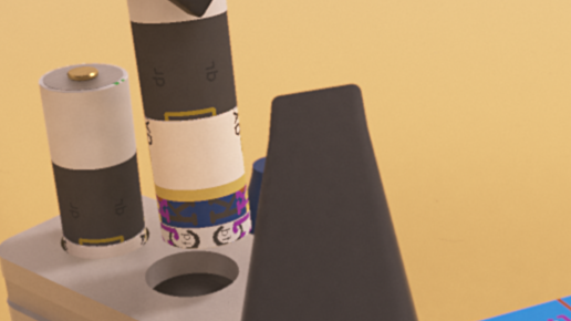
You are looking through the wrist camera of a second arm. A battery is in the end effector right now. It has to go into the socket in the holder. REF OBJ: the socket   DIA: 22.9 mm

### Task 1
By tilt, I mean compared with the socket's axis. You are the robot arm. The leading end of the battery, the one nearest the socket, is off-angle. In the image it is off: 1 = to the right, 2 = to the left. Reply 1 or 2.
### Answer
1

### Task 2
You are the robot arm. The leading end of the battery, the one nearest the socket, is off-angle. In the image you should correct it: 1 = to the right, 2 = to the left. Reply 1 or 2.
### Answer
2

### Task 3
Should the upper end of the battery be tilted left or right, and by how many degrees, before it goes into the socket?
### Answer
Right, 3 degrees

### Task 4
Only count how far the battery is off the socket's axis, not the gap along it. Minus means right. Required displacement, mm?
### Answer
4.3 mm

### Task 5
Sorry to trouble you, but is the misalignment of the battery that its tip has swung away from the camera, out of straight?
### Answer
No

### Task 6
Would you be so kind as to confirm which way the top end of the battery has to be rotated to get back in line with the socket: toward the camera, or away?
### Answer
Toward

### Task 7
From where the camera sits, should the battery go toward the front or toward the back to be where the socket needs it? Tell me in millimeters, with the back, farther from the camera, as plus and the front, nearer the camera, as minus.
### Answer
+1.9 mm

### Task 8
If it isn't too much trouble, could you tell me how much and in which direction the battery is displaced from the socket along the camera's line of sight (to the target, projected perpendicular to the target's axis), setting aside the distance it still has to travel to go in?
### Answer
1.9 mm toward the camera
